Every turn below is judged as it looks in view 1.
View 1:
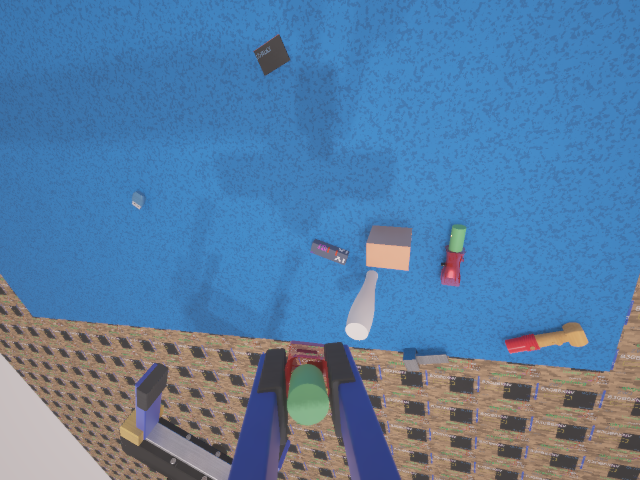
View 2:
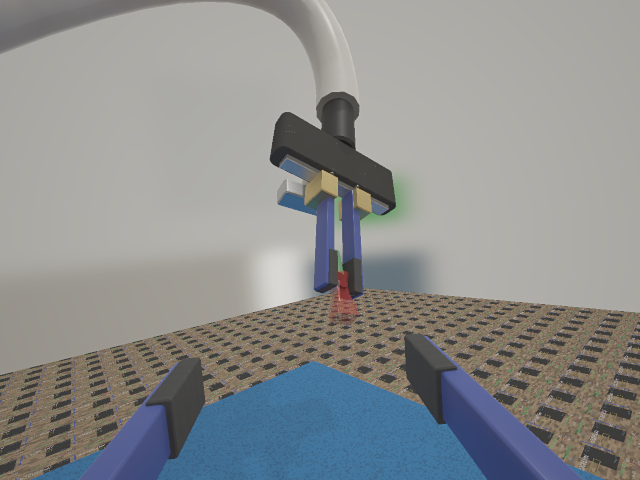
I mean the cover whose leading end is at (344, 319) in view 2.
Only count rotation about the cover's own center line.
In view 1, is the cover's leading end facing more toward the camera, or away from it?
Away
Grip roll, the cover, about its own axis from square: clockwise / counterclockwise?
Clockwise
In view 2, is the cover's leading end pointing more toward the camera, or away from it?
Toward
